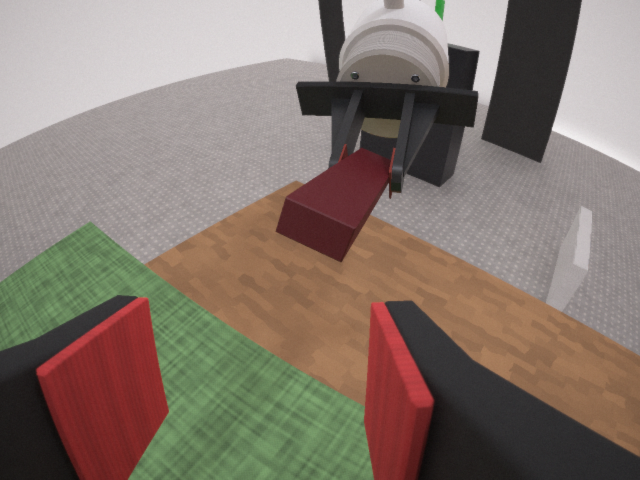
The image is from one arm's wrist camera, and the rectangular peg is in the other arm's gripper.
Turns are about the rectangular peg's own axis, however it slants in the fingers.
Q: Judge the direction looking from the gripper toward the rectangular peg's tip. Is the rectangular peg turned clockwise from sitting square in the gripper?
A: no
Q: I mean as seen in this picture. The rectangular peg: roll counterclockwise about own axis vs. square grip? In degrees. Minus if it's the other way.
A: -18
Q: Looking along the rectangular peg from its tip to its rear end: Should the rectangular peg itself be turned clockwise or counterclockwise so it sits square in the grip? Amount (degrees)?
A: counterclockwise, 18 degrees
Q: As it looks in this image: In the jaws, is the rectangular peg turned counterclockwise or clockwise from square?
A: clockwise
